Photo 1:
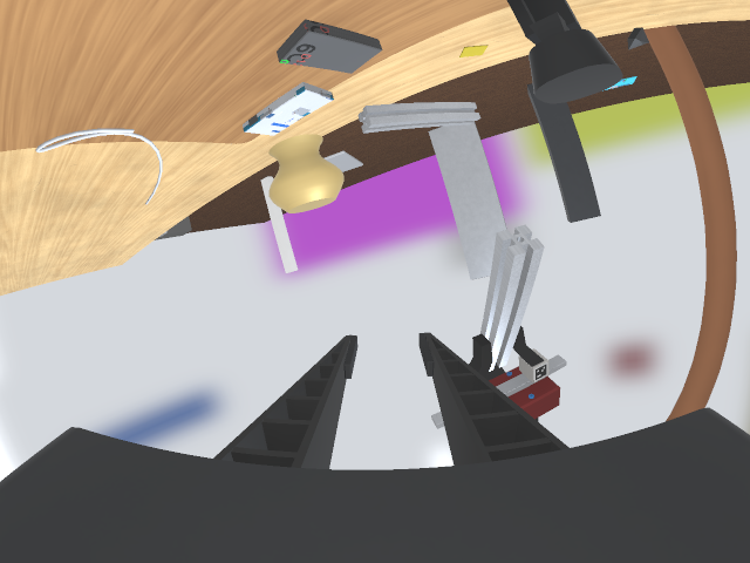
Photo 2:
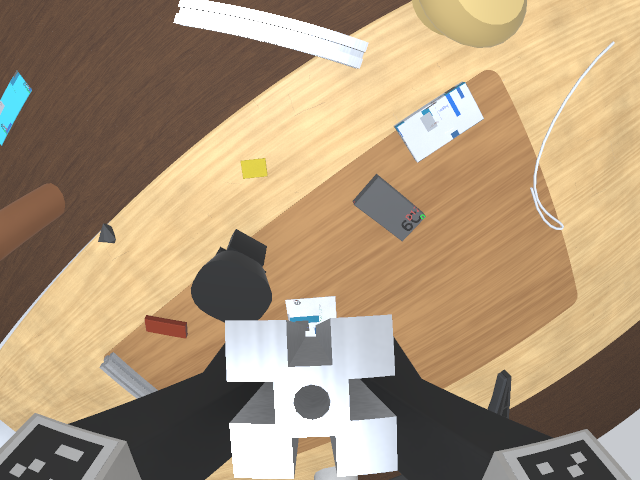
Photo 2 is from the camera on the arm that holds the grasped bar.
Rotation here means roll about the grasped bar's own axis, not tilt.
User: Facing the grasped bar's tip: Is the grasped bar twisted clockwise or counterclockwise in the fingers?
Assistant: Clockwise
